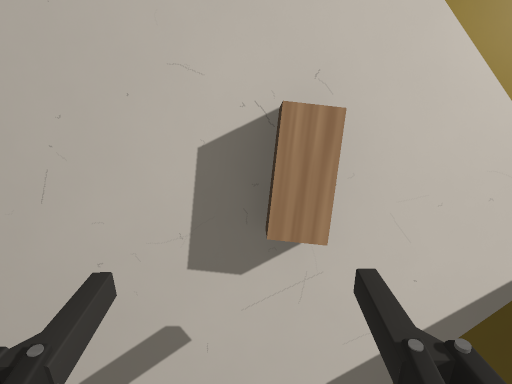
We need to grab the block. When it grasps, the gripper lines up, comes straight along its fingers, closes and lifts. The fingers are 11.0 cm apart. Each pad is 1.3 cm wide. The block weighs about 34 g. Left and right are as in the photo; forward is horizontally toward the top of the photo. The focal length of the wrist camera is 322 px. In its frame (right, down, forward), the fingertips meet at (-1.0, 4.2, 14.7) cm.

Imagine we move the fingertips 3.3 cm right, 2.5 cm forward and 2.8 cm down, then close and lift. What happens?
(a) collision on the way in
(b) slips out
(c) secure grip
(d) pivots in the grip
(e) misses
c

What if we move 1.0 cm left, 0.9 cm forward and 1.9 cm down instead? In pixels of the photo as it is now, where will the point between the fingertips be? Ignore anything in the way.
(217, 251)

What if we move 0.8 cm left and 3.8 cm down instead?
(225, 256)

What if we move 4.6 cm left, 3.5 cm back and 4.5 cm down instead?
(165, 308)

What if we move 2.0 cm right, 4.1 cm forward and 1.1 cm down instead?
(276, 190)
